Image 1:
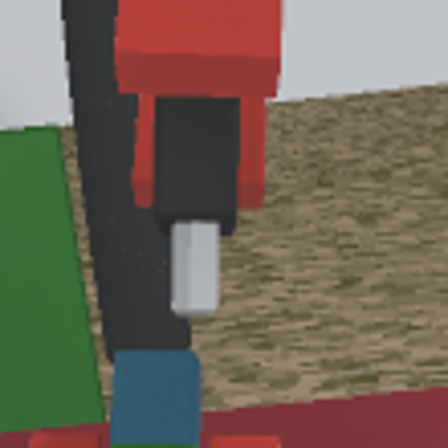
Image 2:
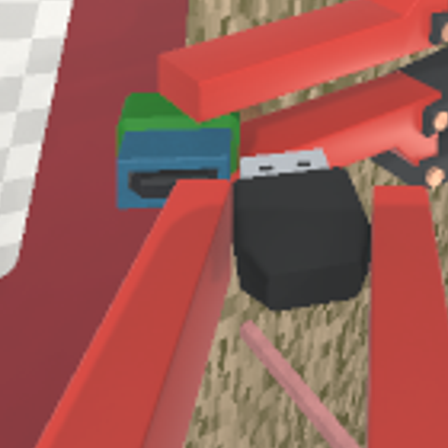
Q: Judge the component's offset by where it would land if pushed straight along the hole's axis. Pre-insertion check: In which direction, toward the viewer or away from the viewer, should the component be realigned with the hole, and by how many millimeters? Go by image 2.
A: Away from the viewer, 4.8 mm
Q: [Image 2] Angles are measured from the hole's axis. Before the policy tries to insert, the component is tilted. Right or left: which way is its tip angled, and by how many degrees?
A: Left, 5.8 degrees
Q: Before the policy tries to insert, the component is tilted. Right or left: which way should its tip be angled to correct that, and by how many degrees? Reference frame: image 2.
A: Right, 5.8 degrees
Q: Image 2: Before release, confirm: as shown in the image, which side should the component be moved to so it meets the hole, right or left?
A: Left
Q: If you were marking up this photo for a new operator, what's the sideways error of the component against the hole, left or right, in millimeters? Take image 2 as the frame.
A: Right, 17.8 mm
